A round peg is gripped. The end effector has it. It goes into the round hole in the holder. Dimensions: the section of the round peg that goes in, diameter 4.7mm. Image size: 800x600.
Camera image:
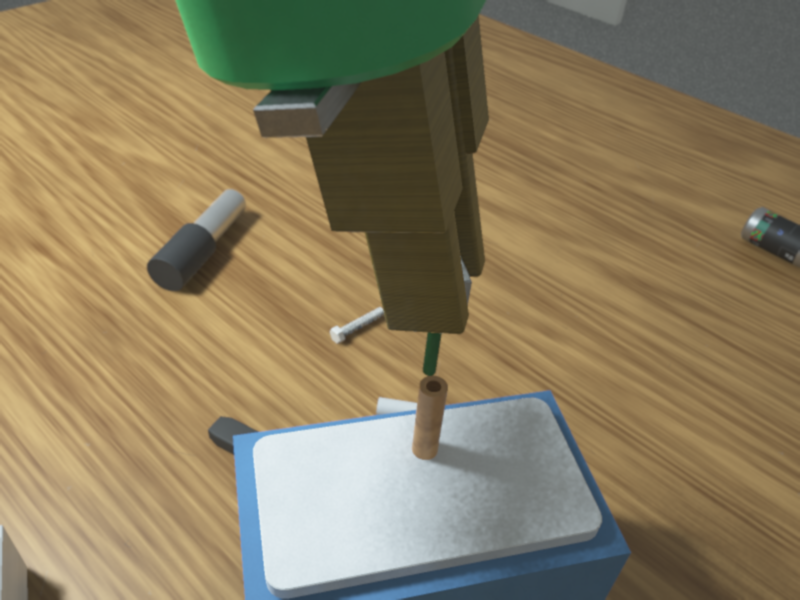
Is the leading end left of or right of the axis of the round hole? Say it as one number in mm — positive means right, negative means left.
-2

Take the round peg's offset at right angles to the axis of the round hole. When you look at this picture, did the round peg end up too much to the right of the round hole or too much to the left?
left

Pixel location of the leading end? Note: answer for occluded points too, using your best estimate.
(429, 370)

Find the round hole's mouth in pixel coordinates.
(433, 385)

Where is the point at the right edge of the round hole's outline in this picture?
(441, 386)

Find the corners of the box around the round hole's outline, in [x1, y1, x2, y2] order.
[426, 379, 441, 391]

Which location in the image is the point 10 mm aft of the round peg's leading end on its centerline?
(432, 351)

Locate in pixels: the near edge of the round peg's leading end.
(428, 375)

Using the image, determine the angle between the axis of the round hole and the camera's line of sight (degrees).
41

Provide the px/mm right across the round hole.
2.9

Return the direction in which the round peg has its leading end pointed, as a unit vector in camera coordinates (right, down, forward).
[-0.07, 0.72, 0.69]

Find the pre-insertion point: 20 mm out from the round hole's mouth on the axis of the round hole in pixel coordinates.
(439, 345)

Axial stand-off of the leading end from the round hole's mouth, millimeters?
7 mm

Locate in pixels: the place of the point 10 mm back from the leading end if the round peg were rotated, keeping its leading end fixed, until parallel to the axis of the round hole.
(431, 350)

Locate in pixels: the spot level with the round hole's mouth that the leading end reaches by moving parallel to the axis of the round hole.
(427, 384)

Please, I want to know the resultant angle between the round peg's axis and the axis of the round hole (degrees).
2
